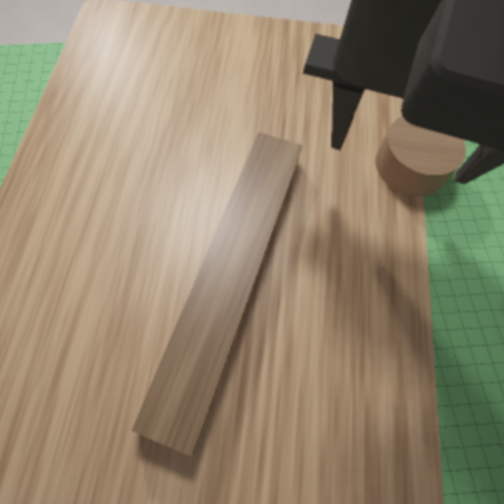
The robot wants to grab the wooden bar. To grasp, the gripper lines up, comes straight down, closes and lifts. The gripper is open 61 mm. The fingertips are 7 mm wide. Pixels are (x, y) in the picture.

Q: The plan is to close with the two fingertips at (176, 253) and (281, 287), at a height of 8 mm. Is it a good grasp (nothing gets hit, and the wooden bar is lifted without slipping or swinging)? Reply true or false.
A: true
